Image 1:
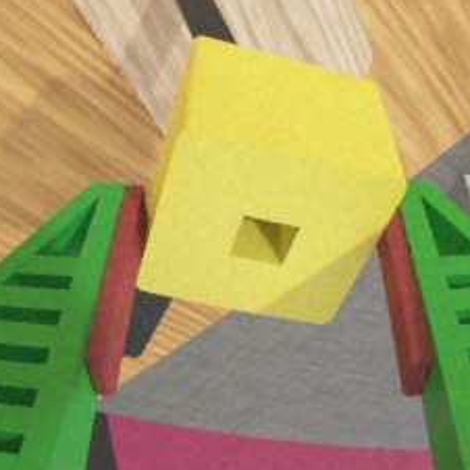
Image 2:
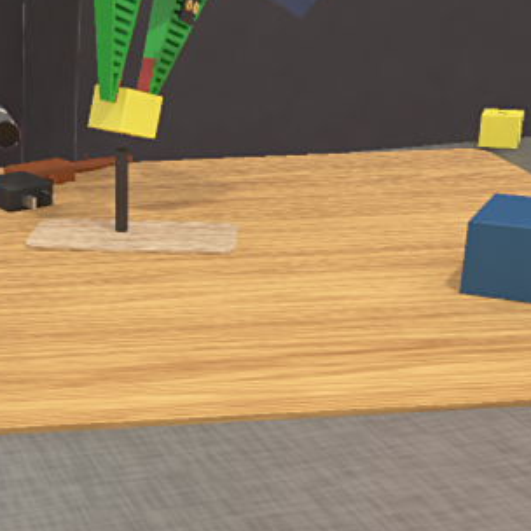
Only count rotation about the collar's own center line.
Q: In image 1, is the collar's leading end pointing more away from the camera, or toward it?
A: away
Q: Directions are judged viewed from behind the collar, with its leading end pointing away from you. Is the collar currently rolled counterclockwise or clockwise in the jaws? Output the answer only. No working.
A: clockwise
